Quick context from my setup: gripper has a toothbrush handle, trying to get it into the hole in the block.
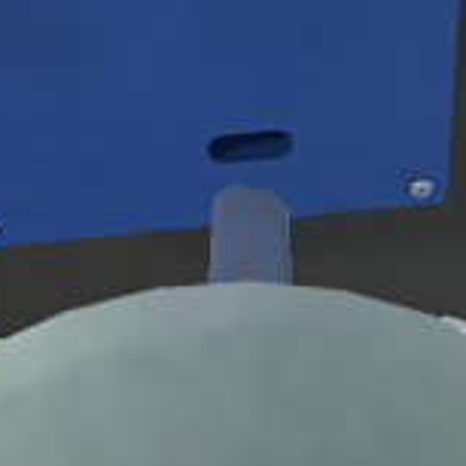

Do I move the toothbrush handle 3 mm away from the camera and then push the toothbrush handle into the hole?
Not yet. Tilt the toothbrush handle's tail end 3° right and 6° away from the camera, pivoting on its leading end. Turn it 16° counterclockwise, as seen from its tail end. Then make that move, and push it straight in.

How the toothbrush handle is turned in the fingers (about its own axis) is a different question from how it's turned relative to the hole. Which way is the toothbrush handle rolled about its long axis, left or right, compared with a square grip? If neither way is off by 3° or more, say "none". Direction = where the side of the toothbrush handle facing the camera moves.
right

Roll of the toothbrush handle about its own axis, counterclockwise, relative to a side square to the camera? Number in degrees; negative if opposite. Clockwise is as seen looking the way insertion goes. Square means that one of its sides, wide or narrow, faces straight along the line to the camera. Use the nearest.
-10

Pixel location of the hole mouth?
(250, 147)

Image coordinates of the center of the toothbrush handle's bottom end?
(251, 192)

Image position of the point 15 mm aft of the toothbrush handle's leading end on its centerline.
(250, 245)

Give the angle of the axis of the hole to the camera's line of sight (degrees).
41

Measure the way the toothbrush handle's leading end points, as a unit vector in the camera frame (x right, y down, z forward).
[-0.03, -0.71, 0.71]

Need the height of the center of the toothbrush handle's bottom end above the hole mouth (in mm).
16

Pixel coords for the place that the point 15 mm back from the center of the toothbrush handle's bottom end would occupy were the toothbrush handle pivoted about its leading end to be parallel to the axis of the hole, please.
(255, 252)

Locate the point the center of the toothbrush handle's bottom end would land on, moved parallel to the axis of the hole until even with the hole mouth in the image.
(247, 133)
